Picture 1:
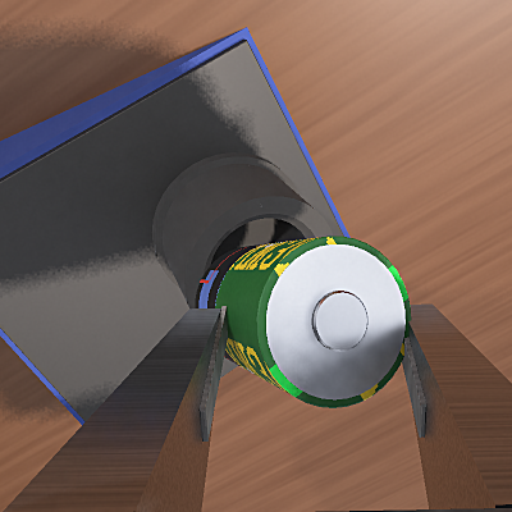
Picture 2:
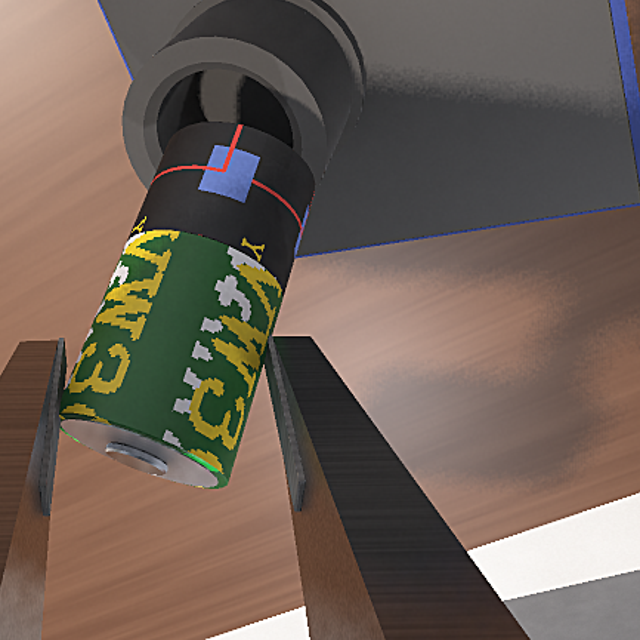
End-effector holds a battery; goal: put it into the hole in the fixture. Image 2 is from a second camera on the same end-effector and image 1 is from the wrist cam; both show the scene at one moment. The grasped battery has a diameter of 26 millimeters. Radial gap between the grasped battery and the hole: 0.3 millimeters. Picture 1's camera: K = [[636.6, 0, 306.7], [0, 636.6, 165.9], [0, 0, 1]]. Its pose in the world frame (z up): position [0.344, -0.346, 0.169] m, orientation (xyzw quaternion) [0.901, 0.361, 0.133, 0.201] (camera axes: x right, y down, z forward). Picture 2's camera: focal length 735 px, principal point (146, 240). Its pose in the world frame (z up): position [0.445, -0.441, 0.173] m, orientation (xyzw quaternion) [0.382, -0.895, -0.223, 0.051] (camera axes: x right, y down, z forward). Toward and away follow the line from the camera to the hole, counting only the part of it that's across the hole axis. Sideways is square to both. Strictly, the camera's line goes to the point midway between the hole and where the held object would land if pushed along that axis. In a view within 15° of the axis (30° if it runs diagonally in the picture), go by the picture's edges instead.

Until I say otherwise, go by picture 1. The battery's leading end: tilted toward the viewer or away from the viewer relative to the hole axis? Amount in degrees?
away, 23 degrees
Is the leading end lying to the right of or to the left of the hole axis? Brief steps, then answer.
Leading end at (251, 303), hole at (264, 271)
Gap along the axis ≈ 11.0 mm
Pushed straight in, it lands at (237, 281)
Its miss has a component of 28.0 px to the left
Scale that way ≈ 4.16 px/mm
Offset = 28.0 / 4.16 = 6.7 mm
=> left
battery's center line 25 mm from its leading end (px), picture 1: (286, 310)
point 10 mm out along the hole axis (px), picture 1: (278, 290)
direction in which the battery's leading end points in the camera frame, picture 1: [-0.35, 0.15, 0.93]
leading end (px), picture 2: (239, 170)
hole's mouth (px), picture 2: (219, 142)
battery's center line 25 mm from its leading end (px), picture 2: (193, 299)
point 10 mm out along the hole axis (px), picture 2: (201, 166)
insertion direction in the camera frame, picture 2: [0.38, -0.52, 0.76]
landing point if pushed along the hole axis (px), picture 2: (256, 143)
